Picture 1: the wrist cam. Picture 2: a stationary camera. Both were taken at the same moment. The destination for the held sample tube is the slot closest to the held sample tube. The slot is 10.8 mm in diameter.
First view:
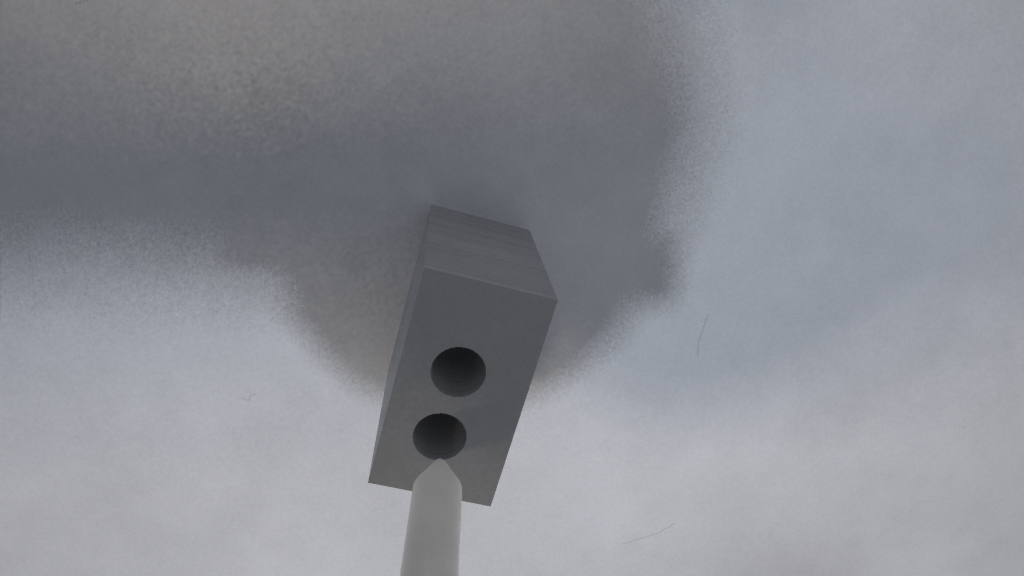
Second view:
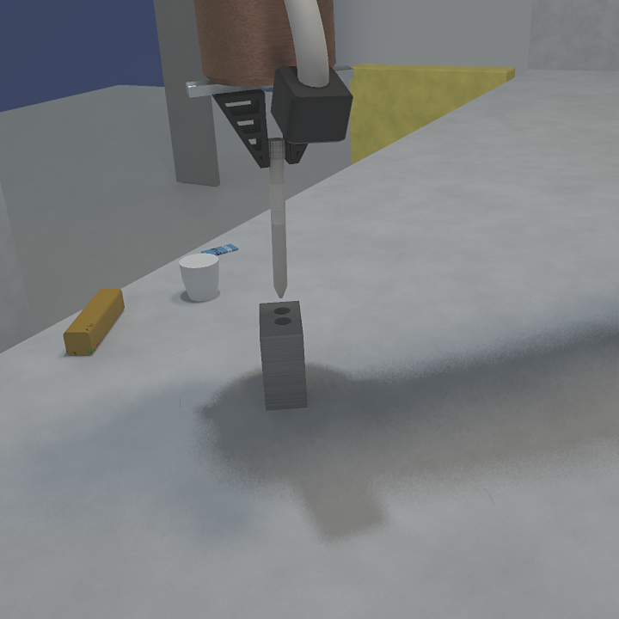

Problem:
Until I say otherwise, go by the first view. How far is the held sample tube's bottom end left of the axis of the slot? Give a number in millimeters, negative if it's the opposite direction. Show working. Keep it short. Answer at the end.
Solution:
Leading end at (440, 463), slot at (439, 437)
Gap along the axis ≈ 9.1 mm
Pushed straight in, it lands at (440, 438)
Its miss has a component of 0.8 px right
Scale that way ≈ 4.99 px/mm
Offset = 0.8 / 4.99 = 0.2 mm
=> -0.2
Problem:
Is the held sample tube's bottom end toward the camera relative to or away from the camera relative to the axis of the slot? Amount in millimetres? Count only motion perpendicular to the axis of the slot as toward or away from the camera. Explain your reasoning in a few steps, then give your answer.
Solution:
The first view: leading end at (440, 463), slot at (439, 437)
The second view: leading end at (280, 297), slot at (282, 310)
Let g be the gap along the axis, d the offset away from the first view's camera, and s the offset to the right in the first view
s ≈ 0.2 mm
In the first view it looks 4.9 mm out along the axis: 0.52 g + 0.86 d = 4.9
In the second view it looks 8.3 mm out along the axis: 0.9 g + 0.42 d - 0.1 s = 8.3
Solving: g = 9.2 mm, d = 0.2 mm
=> away, 0.2 mm
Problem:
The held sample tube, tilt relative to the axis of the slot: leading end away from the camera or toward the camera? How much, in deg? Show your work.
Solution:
If it were straight, the held sample tube would be seen about 33° from end-on
It's seen about 35° from end-on
Its rear end leans 35 - 33 = 2° away from the camera, so its leading end points toward the camera
=> toward, 2 degrees
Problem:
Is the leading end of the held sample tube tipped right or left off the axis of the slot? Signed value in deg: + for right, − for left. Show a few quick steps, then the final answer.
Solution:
Leading end at (440, 463)
20 mm back along its center line: (433, 535)
If it were straight, that would be at (438, 532)
The difference has a component of 5.5 px left
At about 6.14 px/mm, that's 5.5 / 6.14 = 0.9 mm
Its rear end leans asin(0.9 / 20) = 3° that way, so its leading end points right
=> 3
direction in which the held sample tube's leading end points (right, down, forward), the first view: [-0.03, -0.37, 0.93]
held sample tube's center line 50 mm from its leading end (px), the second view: (278, 220)
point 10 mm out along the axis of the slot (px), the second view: (281, 296)
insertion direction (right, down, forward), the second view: [0.05, 0.90, 0.43]
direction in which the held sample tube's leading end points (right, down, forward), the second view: [0.01, 0.92, 0.39]
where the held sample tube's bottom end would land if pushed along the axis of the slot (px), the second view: (281, 310)
